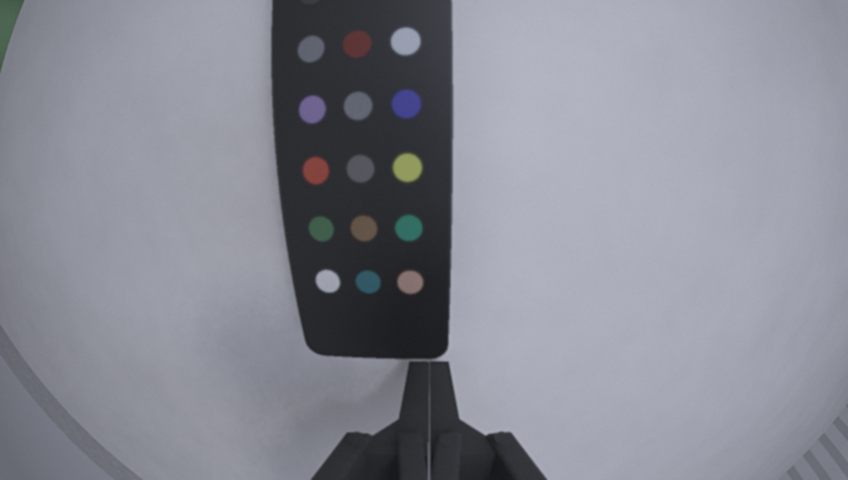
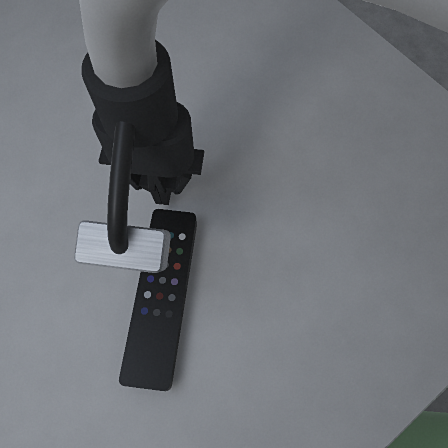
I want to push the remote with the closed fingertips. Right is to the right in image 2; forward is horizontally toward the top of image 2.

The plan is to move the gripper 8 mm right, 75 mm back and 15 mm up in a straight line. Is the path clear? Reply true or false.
false
